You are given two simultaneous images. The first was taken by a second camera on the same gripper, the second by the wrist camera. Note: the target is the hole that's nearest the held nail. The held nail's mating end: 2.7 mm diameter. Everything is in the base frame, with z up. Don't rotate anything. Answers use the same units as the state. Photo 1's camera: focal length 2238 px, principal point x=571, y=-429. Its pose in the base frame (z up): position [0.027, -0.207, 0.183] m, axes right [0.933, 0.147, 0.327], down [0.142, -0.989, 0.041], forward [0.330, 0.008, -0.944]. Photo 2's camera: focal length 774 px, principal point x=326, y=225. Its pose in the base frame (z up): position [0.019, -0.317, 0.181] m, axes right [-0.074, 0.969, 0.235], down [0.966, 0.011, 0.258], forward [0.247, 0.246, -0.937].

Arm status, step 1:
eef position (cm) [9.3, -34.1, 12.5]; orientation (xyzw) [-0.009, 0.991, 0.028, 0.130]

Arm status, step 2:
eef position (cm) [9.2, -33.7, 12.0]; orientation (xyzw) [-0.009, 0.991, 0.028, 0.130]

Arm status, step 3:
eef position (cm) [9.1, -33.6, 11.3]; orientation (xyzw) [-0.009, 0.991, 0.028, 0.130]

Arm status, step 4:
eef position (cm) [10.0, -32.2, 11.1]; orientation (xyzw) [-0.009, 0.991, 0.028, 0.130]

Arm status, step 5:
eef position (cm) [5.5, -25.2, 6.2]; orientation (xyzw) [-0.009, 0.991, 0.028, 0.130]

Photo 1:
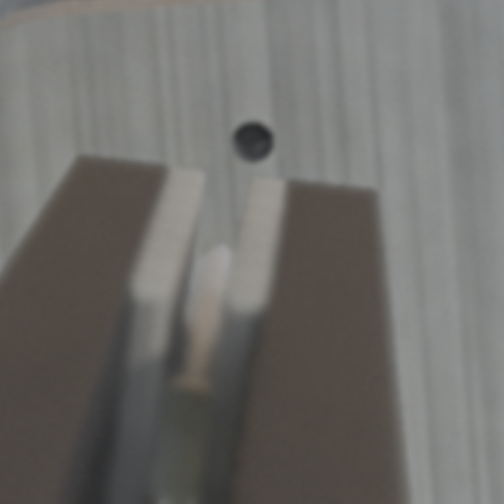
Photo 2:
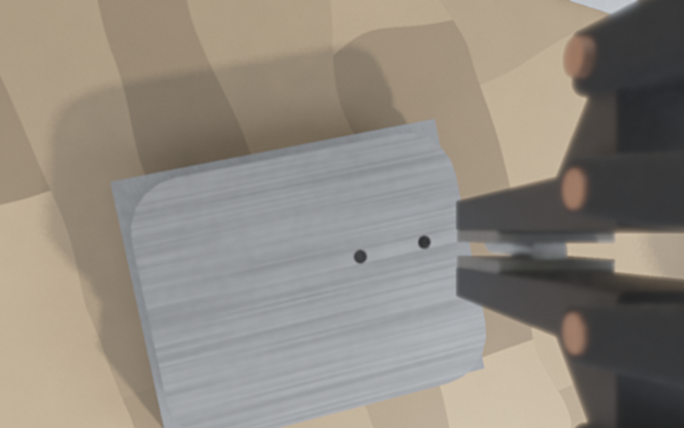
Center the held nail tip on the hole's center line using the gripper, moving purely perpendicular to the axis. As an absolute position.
[5.5, -25.5, 6.2]
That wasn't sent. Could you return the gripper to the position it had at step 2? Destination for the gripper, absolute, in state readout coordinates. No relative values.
[9.2, -33.7, 12.0]
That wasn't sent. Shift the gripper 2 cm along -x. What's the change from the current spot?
[-2.0, 0.0, 0.0]
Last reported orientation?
[-0.009, 0.991, 0.028, 0.130]
